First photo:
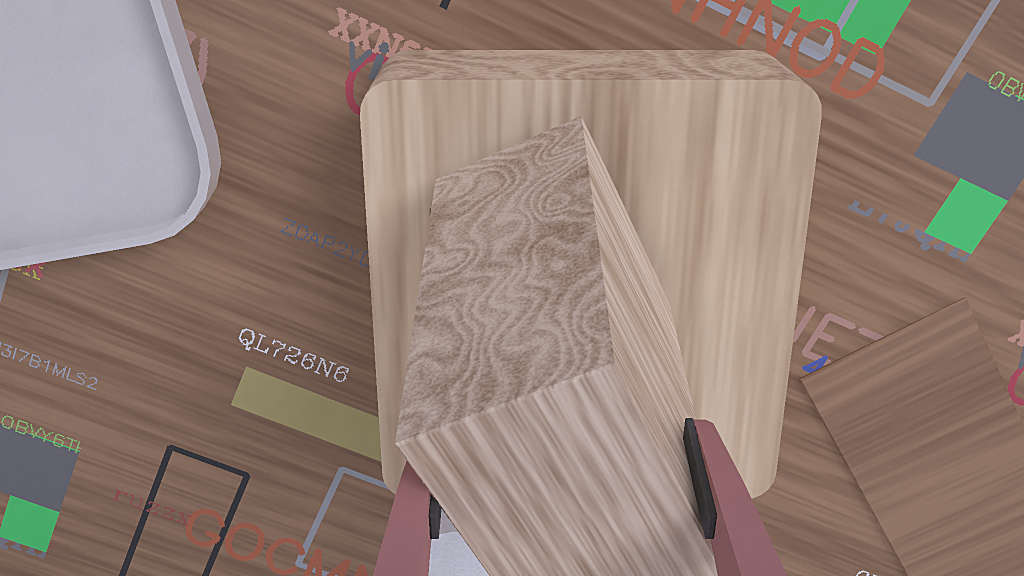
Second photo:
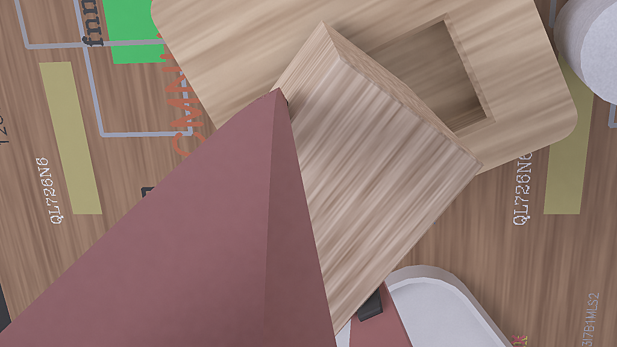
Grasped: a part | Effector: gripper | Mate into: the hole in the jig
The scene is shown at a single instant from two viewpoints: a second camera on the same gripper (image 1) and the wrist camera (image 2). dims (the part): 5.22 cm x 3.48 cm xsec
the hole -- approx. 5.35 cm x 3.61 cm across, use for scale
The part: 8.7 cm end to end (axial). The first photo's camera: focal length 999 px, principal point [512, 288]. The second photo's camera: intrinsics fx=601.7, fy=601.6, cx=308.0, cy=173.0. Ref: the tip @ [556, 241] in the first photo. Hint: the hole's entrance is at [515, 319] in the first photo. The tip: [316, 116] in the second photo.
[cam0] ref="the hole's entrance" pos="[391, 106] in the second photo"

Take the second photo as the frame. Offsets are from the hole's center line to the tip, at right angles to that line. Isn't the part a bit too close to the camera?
No

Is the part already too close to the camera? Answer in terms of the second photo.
No

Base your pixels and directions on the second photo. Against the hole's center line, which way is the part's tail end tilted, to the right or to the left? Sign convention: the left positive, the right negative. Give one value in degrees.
-7

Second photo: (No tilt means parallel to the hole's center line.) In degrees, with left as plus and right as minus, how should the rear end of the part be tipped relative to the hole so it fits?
+7°

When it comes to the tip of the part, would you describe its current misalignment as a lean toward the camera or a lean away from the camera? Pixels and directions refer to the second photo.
Away

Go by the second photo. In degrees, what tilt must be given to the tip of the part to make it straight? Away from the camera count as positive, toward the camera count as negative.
-5°

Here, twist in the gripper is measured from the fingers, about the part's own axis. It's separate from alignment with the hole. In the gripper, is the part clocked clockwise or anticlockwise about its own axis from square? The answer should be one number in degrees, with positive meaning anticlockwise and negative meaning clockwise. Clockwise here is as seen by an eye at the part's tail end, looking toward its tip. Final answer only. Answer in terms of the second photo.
26

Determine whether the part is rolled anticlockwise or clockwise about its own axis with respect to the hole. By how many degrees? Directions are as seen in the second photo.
anticlockwise, 26°

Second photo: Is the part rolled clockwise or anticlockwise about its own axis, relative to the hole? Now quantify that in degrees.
anticlockwise, 26°

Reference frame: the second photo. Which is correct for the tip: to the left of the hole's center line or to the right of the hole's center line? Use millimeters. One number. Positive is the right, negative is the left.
-23.8
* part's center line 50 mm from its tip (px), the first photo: [565, 376]
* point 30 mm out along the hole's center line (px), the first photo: [516, 379]
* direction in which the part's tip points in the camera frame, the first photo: [0.01, -0.54, 0.84]
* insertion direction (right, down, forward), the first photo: [0.00, -0.40, 0.91]
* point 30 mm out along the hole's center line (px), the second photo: [391, 135]
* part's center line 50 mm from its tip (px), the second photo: [321, 161]
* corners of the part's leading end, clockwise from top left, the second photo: [321, 21], [404, 85], [311, 203], [230, 147]
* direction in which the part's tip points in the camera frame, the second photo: [-0.02, -0.32, 0.95]
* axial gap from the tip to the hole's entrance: 6.7 mm
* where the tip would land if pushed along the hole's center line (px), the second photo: [318, 111]
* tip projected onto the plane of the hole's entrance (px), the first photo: [555, 231]

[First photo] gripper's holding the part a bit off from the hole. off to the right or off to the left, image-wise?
to the right
